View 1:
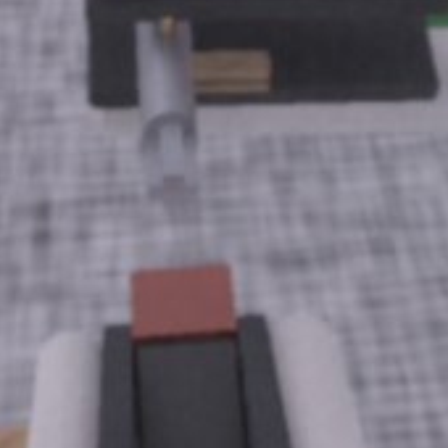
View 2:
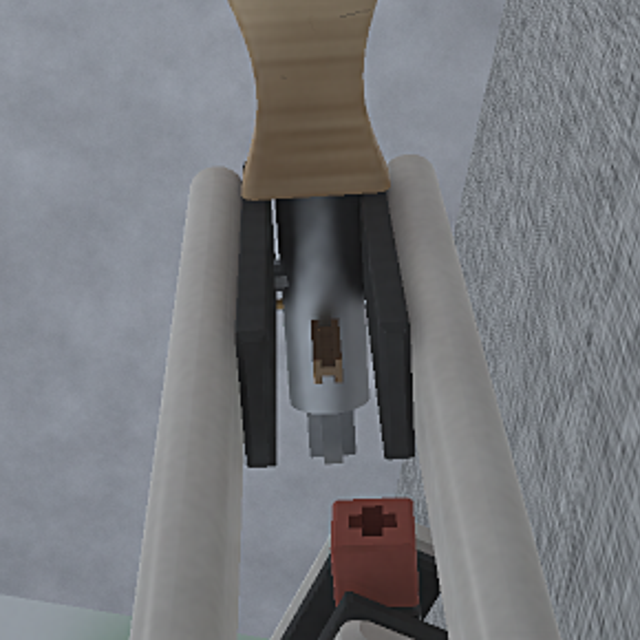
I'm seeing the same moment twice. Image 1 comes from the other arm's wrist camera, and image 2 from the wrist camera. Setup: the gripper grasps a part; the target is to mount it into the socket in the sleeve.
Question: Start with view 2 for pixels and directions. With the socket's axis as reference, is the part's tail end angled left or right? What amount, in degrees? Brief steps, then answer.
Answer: Tip at (332, 450)
30 mm back along its center line: (310, 94)
If it were straight, that would be at (301, 93)
The difference has a component of 8.8 px right
At about 14.05 px/mm, that's 8.8 / 14.05 = 0.6 mm
Its tail end leans asin(0.6 / 30) = 1° that way, so its tip points left
=> right, 1°
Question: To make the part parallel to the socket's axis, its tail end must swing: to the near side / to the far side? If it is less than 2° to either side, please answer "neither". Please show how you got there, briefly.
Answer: If it were straight, the part would be seen about 56° from end-on
It's seen about 55° from end-on
Its tail end leans 56 - 55 = 1° to the near side, so its tip points to the far side
=> neither
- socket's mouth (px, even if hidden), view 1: (181, 293)
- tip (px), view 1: (173, 192)
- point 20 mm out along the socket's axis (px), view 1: (165, 83)
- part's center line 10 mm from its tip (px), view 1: (166, 90)
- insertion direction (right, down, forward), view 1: [0.04, 0.76, -0.65]
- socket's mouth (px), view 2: (372, 521)
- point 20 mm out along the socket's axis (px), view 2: (355, 299)
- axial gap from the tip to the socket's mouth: 6.7 mm
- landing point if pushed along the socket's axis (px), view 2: (339, 521)
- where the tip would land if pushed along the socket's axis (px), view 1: (178, 268)
